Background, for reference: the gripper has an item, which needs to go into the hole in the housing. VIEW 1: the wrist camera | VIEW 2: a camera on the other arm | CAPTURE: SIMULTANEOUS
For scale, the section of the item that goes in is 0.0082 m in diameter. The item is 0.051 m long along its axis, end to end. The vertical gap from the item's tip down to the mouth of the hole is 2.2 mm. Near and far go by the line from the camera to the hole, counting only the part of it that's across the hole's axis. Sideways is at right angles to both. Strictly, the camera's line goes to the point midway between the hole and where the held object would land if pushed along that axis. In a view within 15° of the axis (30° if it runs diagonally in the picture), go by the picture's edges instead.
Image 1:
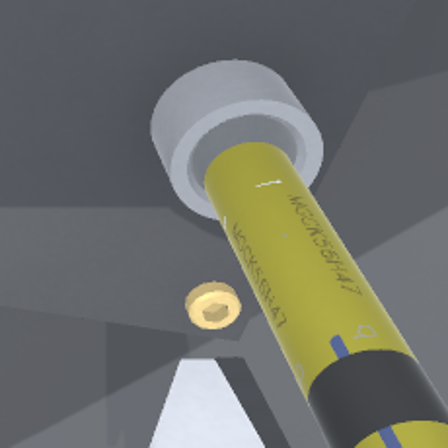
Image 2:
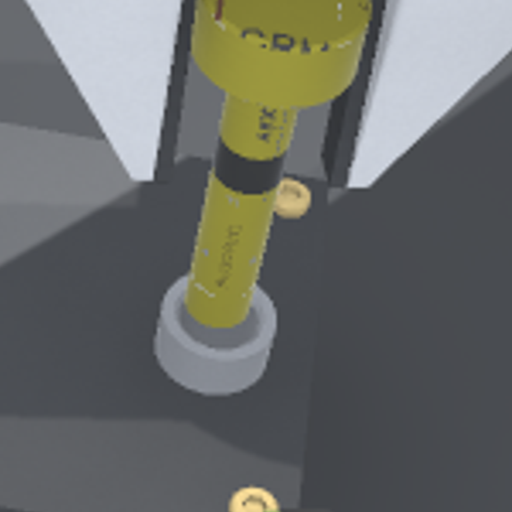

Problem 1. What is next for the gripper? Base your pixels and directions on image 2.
It's lined up and straight, so guide it straight in.
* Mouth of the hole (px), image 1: (246, 162)
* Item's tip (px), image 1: (247, 177)
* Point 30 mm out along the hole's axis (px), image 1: (404, 440)
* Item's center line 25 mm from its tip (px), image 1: (374, 404)
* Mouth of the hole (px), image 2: (219, 314)
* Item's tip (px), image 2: (217, 302)
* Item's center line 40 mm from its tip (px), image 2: (270, 64)
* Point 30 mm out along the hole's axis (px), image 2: (259, 144)
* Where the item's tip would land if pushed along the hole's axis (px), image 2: (214, 313)
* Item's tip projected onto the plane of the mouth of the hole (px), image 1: (239, 162)
